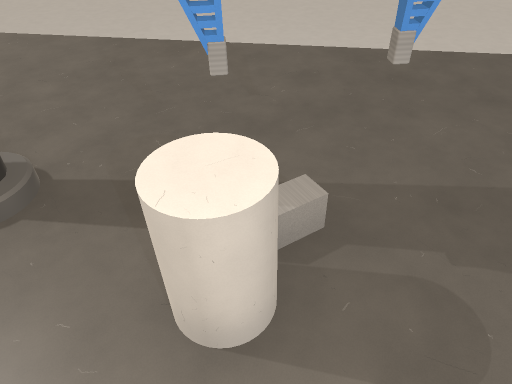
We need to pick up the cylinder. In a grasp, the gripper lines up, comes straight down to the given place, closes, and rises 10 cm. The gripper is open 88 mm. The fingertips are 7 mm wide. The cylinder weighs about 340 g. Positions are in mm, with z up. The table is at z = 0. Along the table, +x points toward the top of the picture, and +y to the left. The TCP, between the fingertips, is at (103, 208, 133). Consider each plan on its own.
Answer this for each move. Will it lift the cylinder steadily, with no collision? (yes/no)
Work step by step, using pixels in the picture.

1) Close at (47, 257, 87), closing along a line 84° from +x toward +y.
Open fingertips: (135, 196) and (305, 204)
Their height above the table: 87 mm
Way in: clear.
The fingers overlap it by 19 mm from their tips.
Width at the pads: 67 mm
Once gripped, the pads press on it head-on.
Weight: about 340 g
Center of mass: (217, 244), 1 mm horizontally from the middle of where it's gripped
The pads can hold that.
Answer: yes

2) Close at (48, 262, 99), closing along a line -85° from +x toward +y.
Open fingertips: (115, 188) and (296, 174)
Their height above the table: 99 mm
Way in: clear.
The fingers overlap it by 7 mm from their tips.
Width at the pads: 67 mm
Once gripped, the pads press on it head-on.
Weight: about 340 g
Center of mass: (217, 244), 1 mm horizontally from the middle of where it's gripped
The pads can hold that.
Answer: yes

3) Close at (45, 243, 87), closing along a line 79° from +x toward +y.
Open fingertips: (164, 192) and (336, 212)
Their height above the table: 87 mm
Way in: a finger hits the cylinder at (139, 168).
Answer: no

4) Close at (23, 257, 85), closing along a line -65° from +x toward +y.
Open fingertips: (118, 271) and (298, 208)
Their height above the table: 85 mm
Way in: clear.
The fingers overlap it by 20 mm from their tips.
They meet a corner or a slope.
That's too steep for friction to hold.
Answer: no

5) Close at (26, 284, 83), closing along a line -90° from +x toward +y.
Open fingertips: (67, 238) and (253, 235)
Their height above the table: 83 mm
Way in: a finger hits the cylinder at (252, 206).
Answer: no
